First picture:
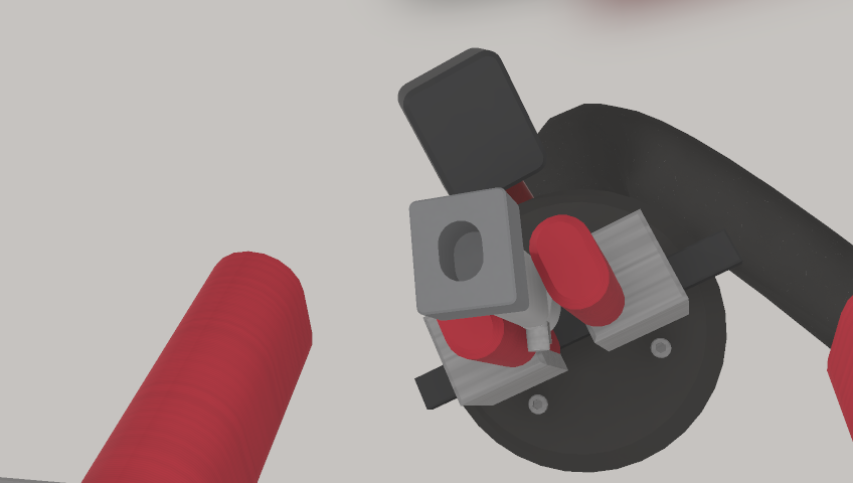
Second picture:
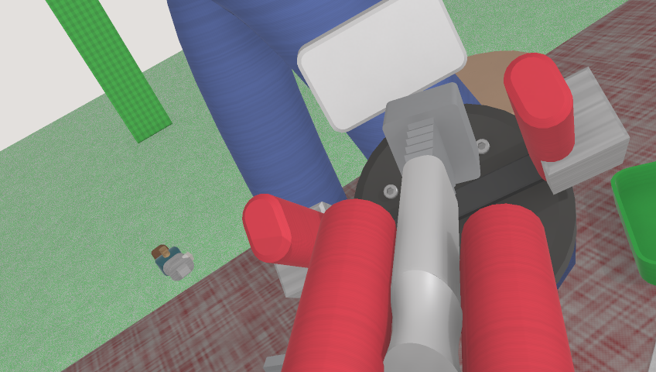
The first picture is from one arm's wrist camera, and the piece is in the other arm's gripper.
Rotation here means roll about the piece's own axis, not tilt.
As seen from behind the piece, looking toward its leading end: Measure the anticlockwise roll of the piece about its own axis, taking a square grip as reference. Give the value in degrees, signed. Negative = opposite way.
19

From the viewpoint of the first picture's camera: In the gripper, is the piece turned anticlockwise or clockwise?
clockwise

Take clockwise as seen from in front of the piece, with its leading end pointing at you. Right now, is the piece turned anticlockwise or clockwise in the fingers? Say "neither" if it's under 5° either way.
clockwise
